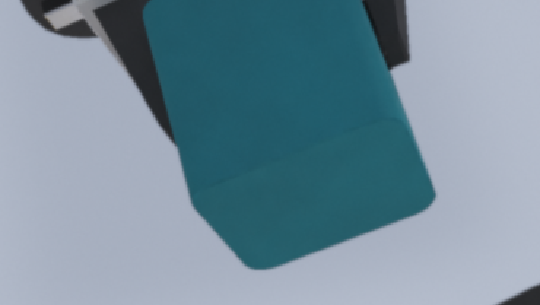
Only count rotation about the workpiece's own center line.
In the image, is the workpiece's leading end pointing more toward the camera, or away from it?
toward
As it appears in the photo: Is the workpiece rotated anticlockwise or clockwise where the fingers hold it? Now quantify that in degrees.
anticlockwise, 1°
